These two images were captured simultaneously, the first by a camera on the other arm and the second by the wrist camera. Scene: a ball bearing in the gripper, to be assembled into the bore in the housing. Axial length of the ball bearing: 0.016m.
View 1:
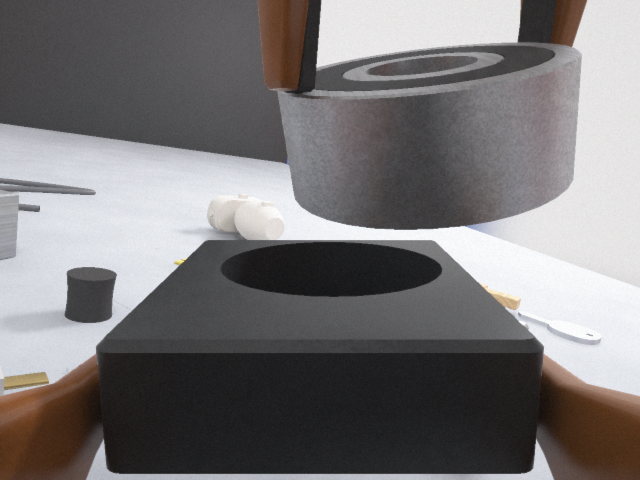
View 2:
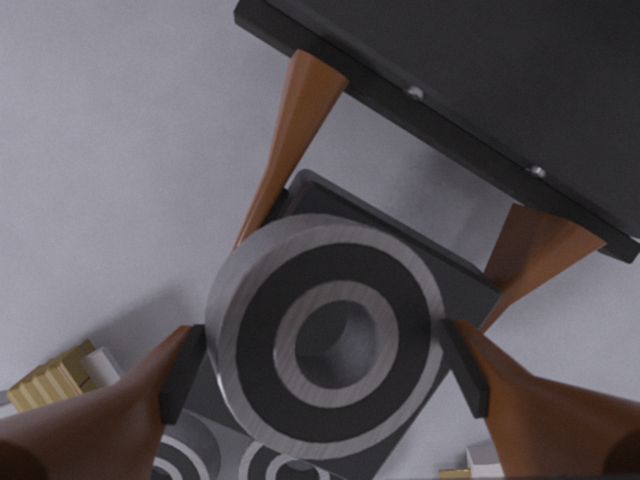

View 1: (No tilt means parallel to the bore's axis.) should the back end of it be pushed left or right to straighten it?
right

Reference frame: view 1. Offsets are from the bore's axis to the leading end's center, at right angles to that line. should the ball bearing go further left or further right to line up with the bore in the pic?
further left

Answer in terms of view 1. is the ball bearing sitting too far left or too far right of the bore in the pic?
too far right

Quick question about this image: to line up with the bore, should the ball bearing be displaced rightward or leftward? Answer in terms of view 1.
It should be displaced leftward.

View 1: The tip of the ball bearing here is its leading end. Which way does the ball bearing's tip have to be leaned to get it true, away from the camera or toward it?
Toward

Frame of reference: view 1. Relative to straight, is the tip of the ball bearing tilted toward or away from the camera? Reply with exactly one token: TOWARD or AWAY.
AWAY

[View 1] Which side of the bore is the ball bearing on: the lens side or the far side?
the lens side

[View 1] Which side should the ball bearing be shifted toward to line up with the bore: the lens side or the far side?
the far side
